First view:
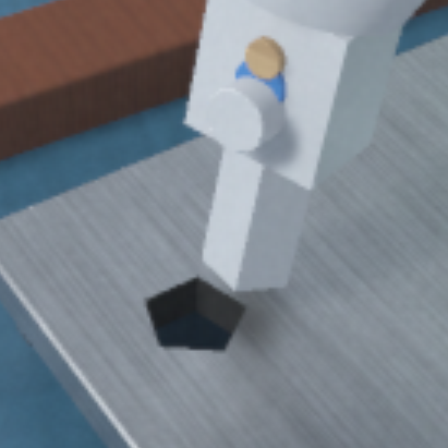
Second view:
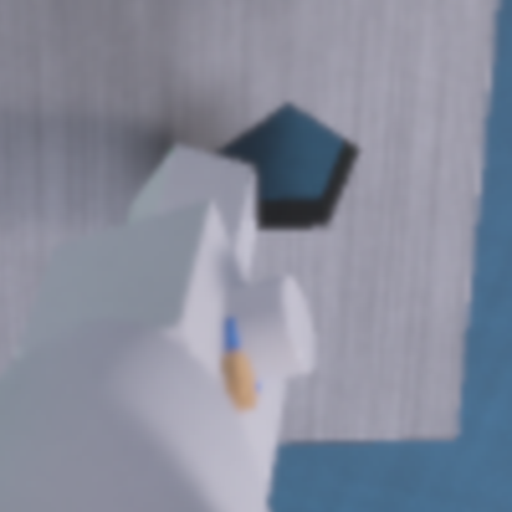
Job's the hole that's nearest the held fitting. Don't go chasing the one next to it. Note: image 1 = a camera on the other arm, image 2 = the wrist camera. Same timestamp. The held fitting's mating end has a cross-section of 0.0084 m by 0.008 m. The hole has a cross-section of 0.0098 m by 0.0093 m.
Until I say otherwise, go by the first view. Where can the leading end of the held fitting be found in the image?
(247, 266)
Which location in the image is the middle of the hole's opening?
(194, 315)
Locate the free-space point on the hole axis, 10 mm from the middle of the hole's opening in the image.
(197, 241)
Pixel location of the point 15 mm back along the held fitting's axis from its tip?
(277, 135)
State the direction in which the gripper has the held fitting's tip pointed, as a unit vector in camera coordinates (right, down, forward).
[-0.11, 0.79, 0.60]
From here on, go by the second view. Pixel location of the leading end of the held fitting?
(200, 200)
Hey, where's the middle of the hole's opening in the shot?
(285, 173)
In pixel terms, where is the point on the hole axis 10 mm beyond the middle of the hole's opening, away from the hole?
(300, 239)
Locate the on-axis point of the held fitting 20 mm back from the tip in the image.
(160, 356)
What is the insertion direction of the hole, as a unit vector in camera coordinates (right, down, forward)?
[0.07, -0.56, 0.83]
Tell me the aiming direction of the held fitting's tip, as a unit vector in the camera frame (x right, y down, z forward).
[0.24, -0.58, 0.78]
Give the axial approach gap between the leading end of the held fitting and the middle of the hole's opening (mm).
3.5
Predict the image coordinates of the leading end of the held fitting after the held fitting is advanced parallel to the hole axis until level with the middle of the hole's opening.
(197, 177)
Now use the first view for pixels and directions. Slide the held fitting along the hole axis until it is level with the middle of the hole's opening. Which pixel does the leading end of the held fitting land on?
(245, 291)
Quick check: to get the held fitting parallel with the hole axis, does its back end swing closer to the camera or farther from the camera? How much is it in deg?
8° closer
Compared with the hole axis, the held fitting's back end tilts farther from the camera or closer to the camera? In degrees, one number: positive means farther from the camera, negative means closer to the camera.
8
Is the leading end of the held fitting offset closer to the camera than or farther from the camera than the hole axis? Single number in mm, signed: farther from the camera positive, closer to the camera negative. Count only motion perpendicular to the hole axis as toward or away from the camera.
3.6
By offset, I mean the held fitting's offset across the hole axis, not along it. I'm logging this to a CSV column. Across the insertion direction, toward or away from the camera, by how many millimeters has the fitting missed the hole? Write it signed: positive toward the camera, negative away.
-3.6
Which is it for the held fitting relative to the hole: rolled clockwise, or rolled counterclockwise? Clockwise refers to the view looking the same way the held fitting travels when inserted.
counterclockwise
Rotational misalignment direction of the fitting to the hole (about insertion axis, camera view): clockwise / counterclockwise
counterclockwise
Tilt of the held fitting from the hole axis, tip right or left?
left
